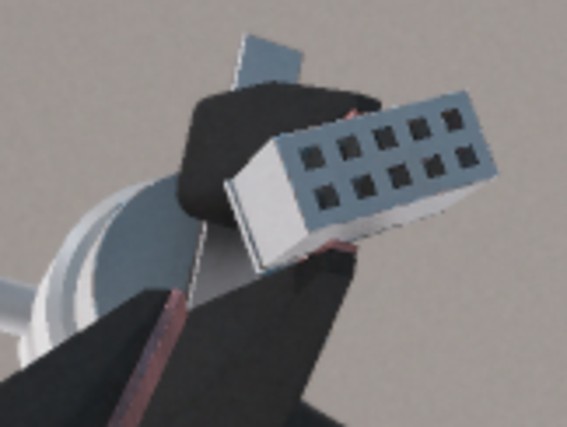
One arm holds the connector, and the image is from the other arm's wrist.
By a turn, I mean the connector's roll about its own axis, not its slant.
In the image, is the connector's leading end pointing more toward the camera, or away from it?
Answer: Toward
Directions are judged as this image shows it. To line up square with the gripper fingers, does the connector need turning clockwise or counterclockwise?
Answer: Clockwise
